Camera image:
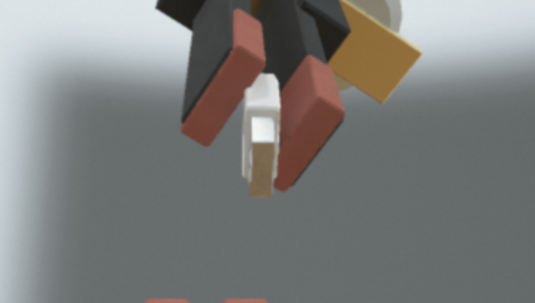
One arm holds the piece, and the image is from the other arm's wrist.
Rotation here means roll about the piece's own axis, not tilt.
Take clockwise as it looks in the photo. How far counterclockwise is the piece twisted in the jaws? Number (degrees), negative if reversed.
32
